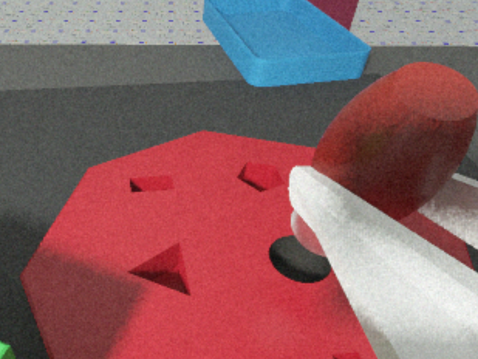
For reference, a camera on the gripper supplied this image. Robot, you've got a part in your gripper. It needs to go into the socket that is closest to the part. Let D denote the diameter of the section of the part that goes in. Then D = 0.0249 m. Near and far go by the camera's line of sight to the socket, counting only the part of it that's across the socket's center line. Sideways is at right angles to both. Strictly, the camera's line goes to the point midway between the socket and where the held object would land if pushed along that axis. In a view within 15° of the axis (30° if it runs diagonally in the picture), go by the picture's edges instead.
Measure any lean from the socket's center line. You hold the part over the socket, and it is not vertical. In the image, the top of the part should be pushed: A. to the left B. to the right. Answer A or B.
A
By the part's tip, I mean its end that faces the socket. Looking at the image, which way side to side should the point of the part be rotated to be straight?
Right
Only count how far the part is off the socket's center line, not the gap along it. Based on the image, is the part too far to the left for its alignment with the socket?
No
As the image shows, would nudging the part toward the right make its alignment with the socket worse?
Yes
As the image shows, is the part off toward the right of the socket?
Yes
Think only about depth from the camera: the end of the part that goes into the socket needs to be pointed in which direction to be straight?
Toward the camera
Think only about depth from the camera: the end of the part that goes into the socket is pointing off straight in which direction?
Away from the camera
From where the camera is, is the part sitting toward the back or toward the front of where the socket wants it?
front
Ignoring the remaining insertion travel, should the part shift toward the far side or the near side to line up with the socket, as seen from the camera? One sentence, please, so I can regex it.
It should shift toward the far side.
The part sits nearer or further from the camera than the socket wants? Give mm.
Nearer, 4 mm.
